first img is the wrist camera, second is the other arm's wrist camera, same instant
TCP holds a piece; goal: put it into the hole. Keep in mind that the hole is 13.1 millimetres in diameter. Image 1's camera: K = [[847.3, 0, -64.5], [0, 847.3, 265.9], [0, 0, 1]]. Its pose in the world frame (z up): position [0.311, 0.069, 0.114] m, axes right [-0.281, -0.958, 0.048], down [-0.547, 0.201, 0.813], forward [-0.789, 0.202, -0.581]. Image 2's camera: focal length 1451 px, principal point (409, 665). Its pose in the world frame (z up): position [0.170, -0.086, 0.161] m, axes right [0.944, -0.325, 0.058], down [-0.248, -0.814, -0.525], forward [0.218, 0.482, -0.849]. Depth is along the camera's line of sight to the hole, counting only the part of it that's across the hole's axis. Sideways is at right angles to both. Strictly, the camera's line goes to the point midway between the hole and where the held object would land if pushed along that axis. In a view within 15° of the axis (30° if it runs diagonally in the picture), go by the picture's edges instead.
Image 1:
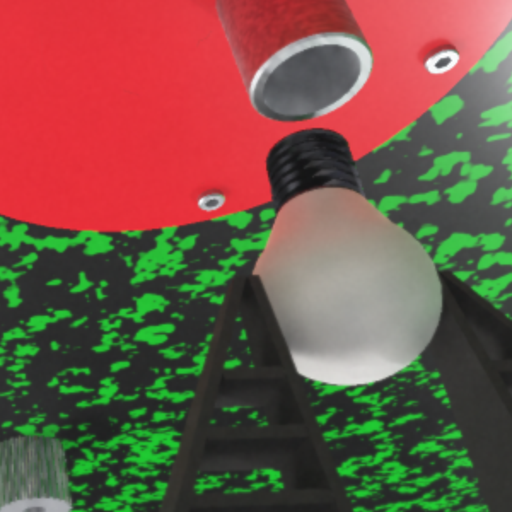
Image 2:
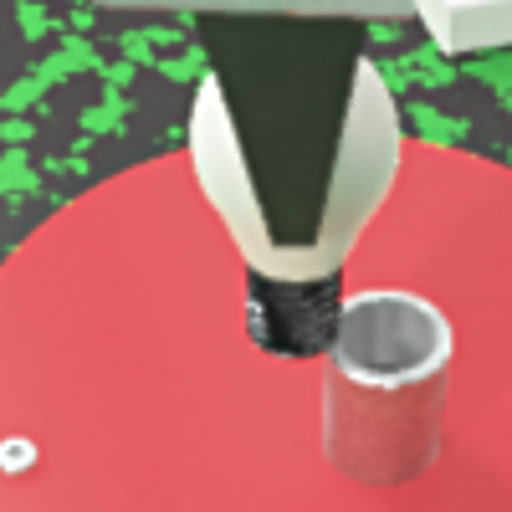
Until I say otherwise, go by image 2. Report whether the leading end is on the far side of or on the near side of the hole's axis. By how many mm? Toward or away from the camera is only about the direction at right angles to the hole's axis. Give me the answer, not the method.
Near side, 3.1 mm
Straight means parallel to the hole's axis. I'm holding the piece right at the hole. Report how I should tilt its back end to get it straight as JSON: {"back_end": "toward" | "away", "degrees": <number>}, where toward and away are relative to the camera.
{"back_end": "toward", "degrees": 8}
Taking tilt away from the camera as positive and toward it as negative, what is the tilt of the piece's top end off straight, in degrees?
+8°
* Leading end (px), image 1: (306, 154)
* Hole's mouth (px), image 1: (311, 81)
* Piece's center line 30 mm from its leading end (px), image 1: (347, 323)
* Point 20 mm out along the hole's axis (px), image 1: (360, 190)
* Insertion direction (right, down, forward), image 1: [-0.05, -0.81, 0.58]
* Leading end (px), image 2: (293, 332)
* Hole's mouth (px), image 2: (387, 334)
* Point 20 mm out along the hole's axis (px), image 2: (395, 209)
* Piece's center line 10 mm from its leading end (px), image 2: (294, 264)
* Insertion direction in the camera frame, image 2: [-0.06, 0.53, 0.85]
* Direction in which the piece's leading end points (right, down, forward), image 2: [-0.07, 0.63, 0.77]
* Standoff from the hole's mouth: 2.9 mm
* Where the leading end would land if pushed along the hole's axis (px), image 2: (293, 349)
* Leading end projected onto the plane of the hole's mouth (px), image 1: (300, 140)
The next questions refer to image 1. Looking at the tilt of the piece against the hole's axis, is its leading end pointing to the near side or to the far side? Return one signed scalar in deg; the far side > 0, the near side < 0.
5
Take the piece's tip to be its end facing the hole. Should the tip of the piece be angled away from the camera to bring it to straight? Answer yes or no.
no
